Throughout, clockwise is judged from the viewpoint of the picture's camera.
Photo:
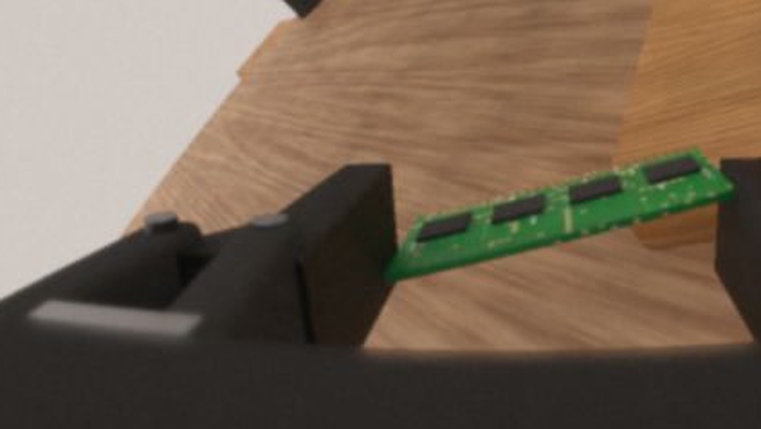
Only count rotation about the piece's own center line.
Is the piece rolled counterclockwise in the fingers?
yes
